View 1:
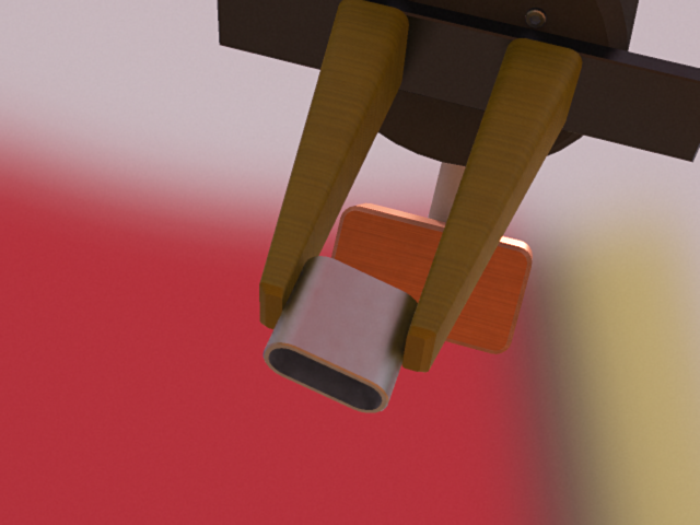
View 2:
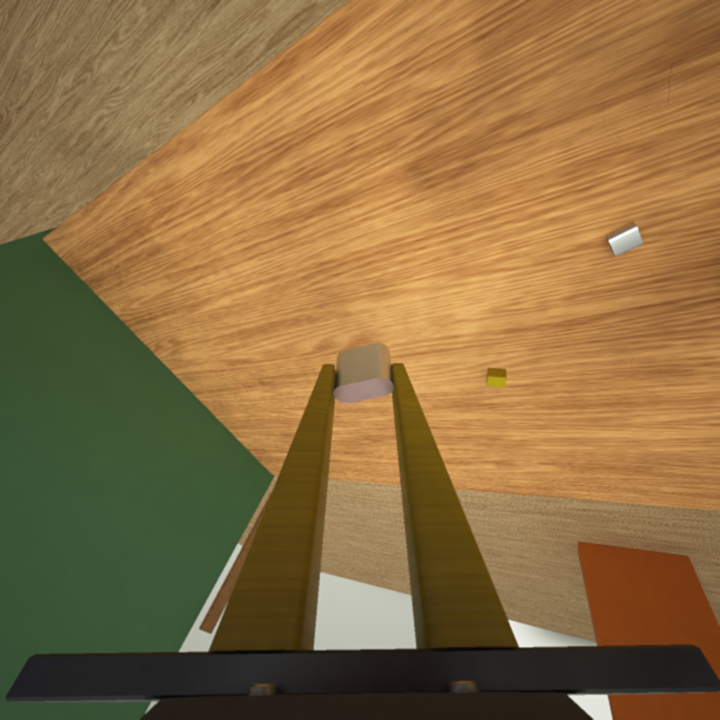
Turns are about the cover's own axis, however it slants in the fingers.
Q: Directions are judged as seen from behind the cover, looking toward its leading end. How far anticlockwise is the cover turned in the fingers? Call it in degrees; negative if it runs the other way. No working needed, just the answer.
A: 15
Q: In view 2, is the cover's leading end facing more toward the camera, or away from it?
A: away
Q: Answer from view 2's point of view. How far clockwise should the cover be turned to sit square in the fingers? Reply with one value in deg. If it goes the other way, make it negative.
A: 15
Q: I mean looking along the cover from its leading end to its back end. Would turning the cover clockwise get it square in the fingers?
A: no
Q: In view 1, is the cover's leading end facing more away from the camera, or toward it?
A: toward
